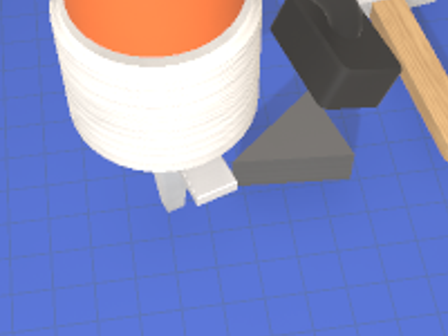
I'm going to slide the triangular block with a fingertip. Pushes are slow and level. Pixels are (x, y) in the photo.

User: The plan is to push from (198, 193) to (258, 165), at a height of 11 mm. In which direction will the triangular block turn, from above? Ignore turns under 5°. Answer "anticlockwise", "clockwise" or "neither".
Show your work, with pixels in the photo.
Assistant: In the photo, it goes mostly right.
The center of mass is at (297, 147).
The push's line passes through the center of mass.
Pushing right, through the center of mass, slides it with almost no turn.
Answer: neither
